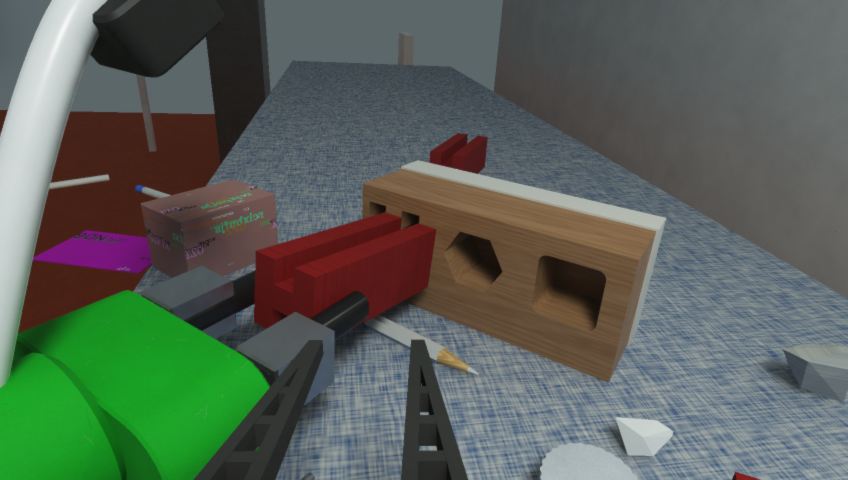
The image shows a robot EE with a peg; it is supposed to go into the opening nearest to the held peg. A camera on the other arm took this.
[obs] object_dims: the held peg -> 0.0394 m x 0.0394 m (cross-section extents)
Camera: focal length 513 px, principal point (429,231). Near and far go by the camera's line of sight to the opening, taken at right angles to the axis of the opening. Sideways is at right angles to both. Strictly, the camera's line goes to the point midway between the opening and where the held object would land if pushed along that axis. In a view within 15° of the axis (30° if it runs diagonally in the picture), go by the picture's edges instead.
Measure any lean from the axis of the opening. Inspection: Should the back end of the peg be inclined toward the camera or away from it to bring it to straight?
The back end should be inclined 4° away from the camera.
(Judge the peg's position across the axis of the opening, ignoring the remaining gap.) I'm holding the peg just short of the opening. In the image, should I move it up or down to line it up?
up
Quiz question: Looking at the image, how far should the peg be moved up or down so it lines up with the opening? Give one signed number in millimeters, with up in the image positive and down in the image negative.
+11.7 mm
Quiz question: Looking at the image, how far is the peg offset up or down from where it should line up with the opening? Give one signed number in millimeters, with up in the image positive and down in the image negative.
-11.7 mm
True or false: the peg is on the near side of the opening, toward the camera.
True
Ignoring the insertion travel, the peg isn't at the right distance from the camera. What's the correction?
Move it farther from the camera.
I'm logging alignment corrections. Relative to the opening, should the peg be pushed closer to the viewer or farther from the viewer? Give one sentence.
It should be pushed farther from the viewer.
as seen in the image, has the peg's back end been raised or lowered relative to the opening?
it's been raised.
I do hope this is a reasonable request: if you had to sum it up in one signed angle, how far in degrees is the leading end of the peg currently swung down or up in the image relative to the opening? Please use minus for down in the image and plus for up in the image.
-5°
